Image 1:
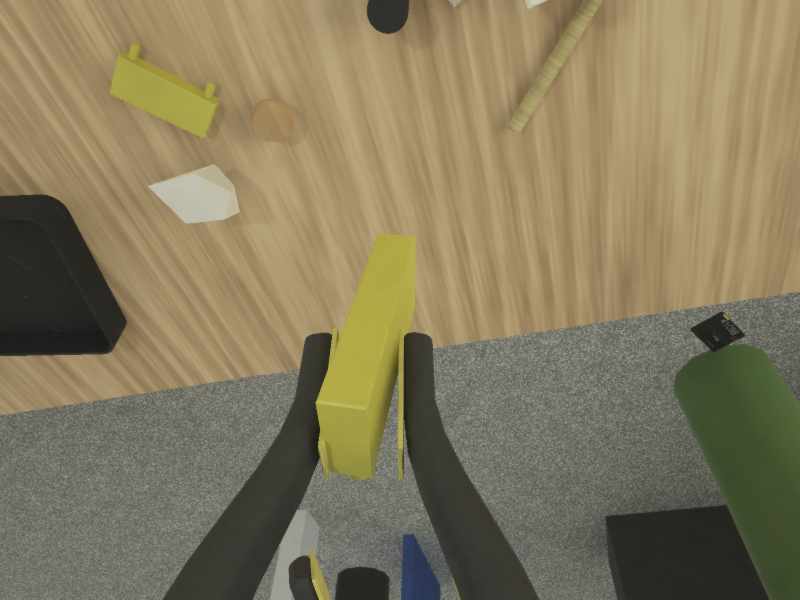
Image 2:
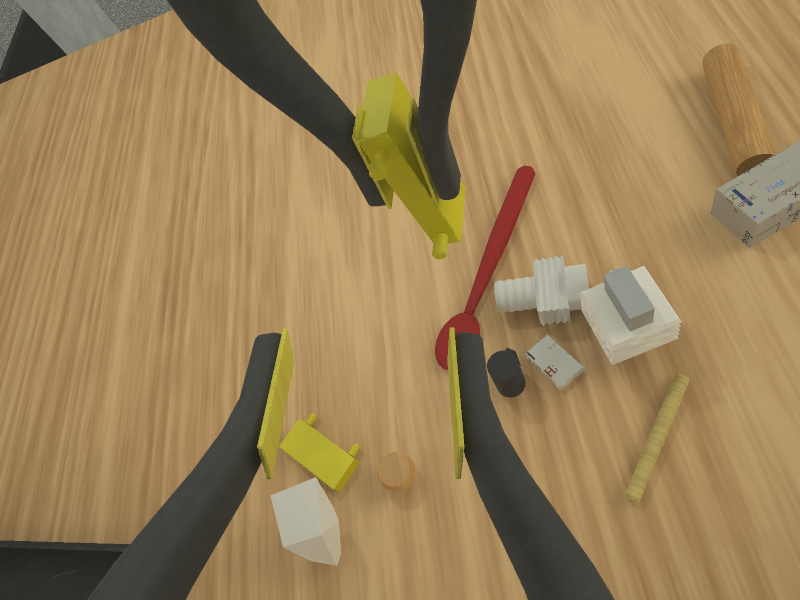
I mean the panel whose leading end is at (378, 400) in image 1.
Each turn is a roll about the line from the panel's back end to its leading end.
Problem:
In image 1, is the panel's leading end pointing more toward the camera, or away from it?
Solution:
Away
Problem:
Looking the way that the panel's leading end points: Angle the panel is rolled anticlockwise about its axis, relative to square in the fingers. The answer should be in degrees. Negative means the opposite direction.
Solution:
-10
